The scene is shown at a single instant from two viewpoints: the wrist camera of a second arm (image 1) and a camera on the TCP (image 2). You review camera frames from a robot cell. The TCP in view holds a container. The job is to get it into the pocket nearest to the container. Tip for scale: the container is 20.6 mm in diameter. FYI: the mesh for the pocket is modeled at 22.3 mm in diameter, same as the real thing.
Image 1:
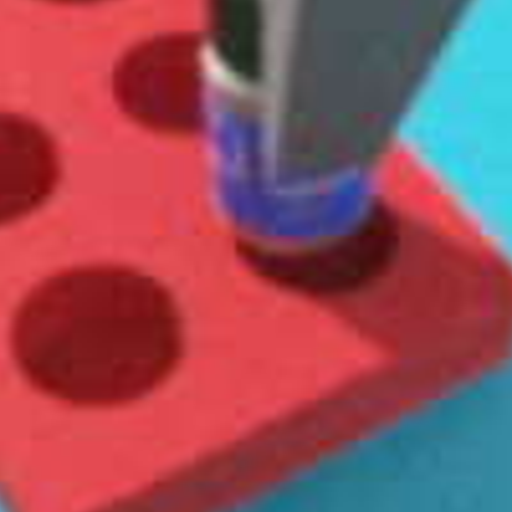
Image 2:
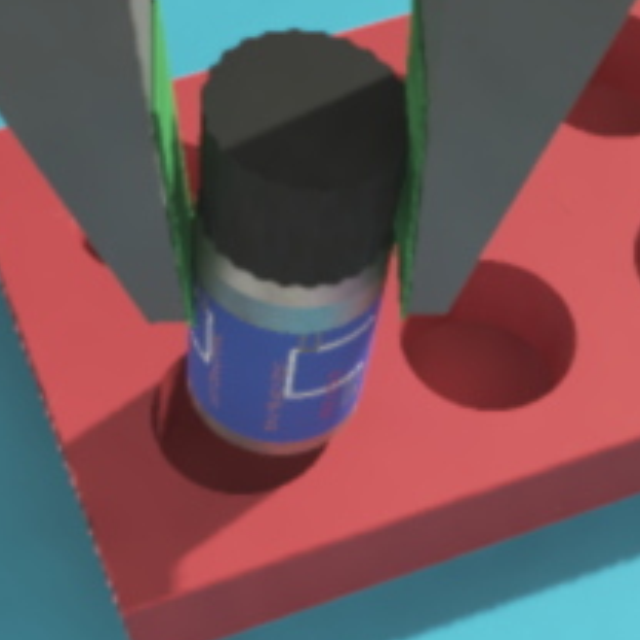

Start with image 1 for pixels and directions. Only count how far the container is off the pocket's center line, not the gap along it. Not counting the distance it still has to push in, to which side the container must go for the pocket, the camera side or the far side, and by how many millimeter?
To the camera side, 2.7 mm.

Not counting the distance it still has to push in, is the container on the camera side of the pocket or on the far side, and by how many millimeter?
On the far side, 2.7 mm.

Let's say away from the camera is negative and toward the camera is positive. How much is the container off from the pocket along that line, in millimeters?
-2.7 mm

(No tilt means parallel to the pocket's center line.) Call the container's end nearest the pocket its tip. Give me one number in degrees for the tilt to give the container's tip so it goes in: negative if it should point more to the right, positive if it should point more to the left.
+5°

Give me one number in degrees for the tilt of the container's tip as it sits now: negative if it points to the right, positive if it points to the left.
-5°

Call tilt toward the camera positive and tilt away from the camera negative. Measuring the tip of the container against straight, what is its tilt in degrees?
+4°

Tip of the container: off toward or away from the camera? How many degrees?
Toward, 4°

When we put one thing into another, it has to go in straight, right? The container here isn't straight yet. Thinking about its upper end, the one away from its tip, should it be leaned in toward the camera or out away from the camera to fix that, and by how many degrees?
In toward the camera, 4 degrees.

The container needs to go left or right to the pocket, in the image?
Right

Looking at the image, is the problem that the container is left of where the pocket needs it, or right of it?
It's left of it.
